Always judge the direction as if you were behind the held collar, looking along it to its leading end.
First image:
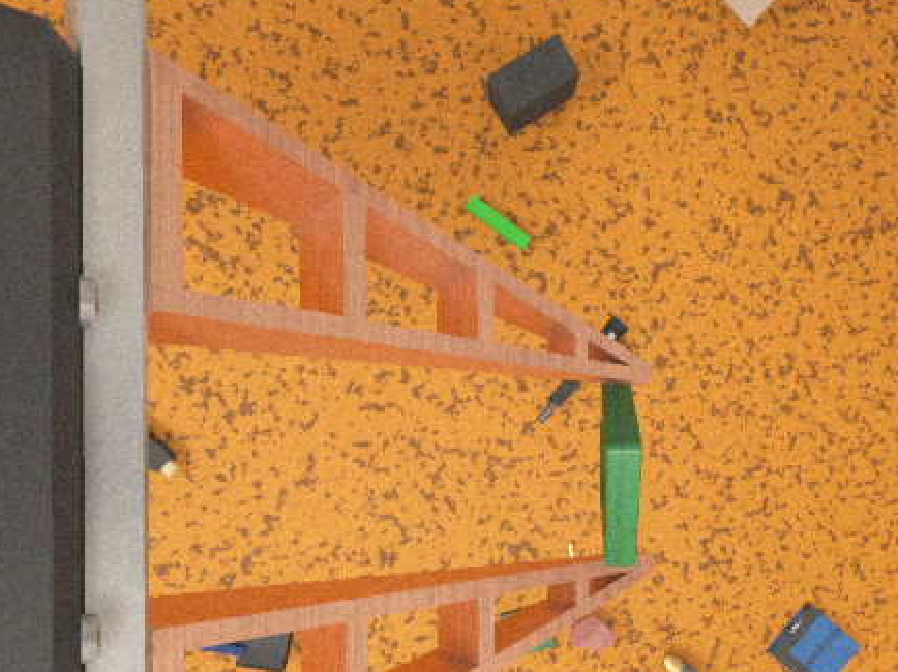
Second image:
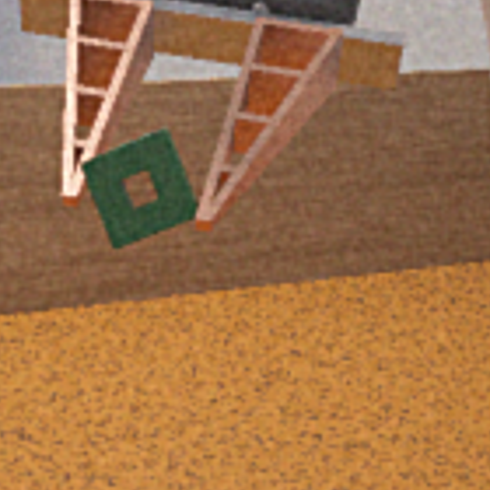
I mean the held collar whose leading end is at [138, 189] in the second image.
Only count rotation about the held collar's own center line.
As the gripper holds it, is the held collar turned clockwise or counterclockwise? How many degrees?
Clockwise, 32°

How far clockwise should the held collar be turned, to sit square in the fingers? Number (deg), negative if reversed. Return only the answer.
-32
